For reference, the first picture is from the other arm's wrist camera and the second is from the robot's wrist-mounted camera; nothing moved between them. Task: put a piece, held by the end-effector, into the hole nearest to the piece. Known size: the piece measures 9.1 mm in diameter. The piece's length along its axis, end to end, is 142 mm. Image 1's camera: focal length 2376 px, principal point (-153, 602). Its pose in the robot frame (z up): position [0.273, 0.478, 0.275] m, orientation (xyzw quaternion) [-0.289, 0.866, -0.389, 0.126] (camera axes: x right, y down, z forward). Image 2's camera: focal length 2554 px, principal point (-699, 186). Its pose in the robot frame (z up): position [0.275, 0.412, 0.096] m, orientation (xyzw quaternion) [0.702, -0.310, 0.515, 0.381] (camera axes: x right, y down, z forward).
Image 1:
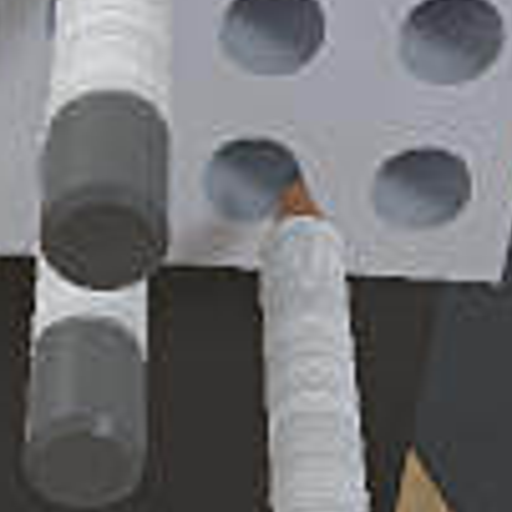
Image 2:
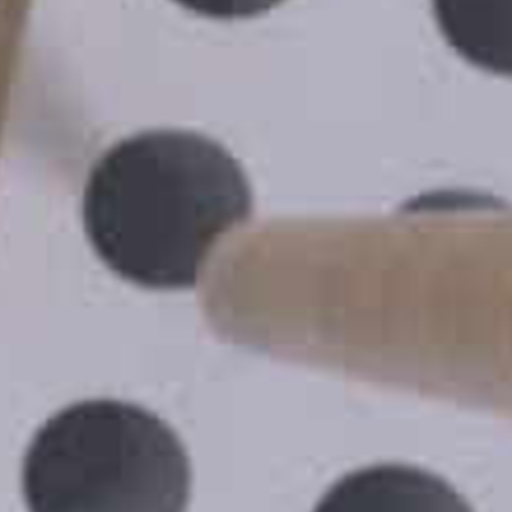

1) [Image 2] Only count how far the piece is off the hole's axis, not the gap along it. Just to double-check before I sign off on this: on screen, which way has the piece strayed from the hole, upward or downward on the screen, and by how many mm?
Downward, 5 mm
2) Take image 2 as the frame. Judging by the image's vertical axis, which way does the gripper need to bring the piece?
Up
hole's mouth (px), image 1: (252, 180)
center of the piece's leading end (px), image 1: (295, 173)
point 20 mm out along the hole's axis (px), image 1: (256, 272)
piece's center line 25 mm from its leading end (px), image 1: (303, 291)
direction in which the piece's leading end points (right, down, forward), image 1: [0.10, -0.66, 0.74]
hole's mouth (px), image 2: (167, 209)
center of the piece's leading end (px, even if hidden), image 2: (225, 283)
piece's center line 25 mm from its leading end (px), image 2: (297, 290)
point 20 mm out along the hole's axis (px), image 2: (215, 206)
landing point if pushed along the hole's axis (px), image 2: (213, 281)
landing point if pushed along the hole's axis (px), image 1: (293, 152)
